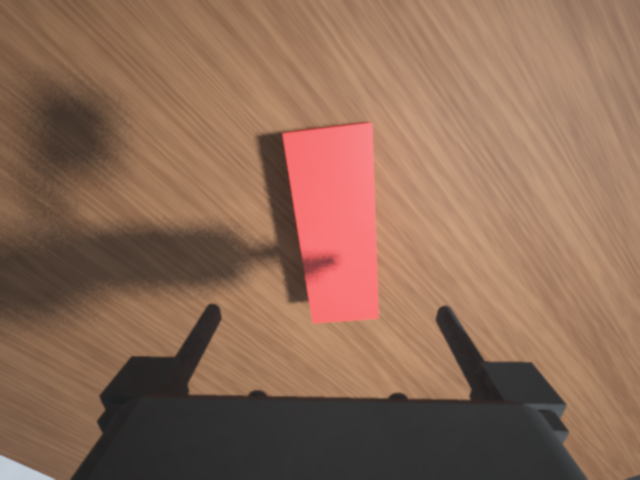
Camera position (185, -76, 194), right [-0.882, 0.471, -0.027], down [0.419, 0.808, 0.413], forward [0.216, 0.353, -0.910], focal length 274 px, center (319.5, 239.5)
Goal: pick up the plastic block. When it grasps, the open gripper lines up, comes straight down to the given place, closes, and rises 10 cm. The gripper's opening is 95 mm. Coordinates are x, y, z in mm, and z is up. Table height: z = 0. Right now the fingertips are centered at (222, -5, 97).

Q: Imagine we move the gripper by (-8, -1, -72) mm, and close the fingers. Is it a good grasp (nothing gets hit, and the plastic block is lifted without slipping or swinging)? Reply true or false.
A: true

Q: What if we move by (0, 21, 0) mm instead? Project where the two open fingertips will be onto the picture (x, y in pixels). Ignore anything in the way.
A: (247, 343) and (450, 346)

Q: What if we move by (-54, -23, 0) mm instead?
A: (301, 217) and (560, 217)
